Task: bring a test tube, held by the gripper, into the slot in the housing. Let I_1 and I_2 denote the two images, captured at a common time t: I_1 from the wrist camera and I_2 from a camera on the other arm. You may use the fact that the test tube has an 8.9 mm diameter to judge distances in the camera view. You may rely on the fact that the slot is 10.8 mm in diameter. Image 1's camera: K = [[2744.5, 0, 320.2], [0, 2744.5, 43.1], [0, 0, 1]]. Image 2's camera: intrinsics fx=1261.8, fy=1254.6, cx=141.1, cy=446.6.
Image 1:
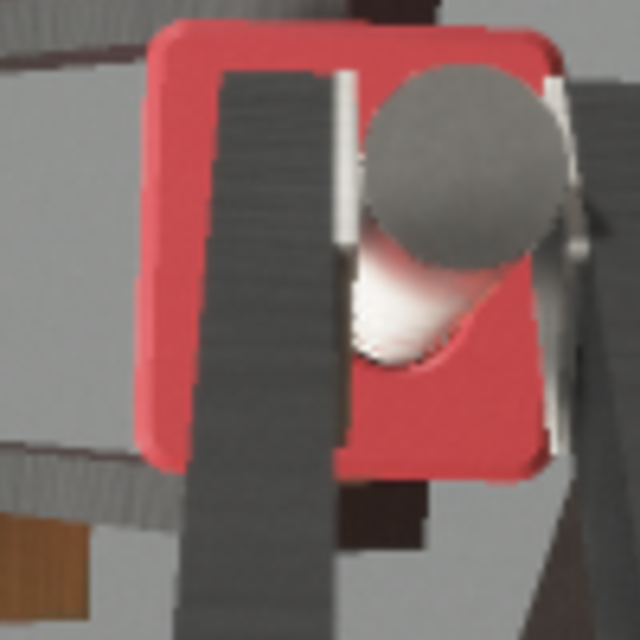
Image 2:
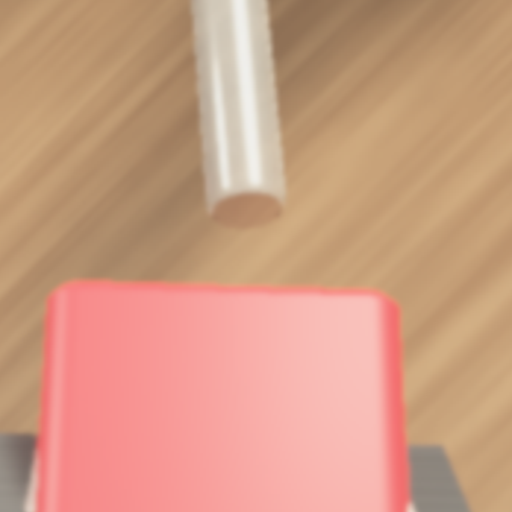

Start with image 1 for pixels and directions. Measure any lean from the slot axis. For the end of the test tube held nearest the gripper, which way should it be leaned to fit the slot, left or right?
left

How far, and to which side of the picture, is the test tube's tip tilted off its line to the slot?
2° to the left

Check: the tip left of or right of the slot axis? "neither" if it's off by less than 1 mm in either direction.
neither

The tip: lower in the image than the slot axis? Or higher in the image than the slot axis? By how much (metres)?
0.000 m

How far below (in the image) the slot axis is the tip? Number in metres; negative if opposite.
0.000

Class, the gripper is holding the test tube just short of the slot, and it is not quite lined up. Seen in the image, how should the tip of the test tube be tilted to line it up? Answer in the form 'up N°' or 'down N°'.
up 4°

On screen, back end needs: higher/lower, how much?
Lower, 4°

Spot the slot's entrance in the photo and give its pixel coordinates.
(396, 295)

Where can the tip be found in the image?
(397, 297)

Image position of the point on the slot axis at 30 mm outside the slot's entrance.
(398, 290)

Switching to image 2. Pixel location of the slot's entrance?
(244, 362)

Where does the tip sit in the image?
(247, 210)

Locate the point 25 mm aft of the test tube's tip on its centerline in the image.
(231, 35)

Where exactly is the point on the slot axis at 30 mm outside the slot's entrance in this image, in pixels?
(244, 129)

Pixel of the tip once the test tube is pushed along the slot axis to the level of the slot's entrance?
(247, 362)

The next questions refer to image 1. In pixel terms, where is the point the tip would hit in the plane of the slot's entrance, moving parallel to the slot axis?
(395, 299)

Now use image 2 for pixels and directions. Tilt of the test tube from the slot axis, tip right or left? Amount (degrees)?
Right, 4°
